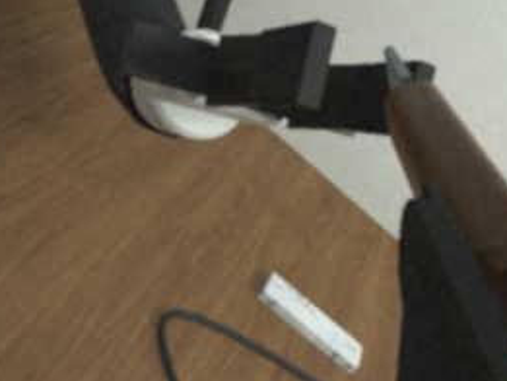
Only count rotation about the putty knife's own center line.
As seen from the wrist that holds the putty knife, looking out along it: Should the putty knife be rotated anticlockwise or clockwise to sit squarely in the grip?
clockwise
